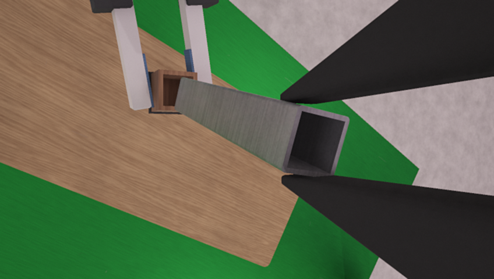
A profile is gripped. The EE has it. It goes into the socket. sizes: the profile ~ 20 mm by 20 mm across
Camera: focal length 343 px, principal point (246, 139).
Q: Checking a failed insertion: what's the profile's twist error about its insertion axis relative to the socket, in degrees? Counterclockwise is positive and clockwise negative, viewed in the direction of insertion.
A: -9.6°

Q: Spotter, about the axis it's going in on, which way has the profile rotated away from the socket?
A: Clockwise

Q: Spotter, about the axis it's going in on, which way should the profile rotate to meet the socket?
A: Counterclockwise

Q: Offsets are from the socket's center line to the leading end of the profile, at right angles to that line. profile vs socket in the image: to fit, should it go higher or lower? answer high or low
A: high

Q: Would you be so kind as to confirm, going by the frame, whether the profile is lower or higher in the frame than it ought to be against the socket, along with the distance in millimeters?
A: Lower, 6.1 mm

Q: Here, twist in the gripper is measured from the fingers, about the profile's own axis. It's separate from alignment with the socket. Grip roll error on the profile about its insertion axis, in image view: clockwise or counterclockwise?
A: clockwise

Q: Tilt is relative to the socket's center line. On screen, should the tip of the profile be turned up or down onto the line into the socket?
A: down

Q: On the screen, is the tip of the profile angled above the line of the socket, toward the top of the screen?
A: Yes

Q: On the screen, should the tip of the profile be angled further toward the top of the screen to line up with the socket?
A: No

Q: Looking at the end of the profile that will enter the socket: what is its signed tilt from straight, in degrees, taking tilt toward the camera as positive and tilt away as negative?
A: -4.6°

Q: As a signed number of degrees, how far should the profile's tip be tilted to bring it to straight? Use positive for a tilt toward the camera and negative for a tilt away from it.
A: +4.6°
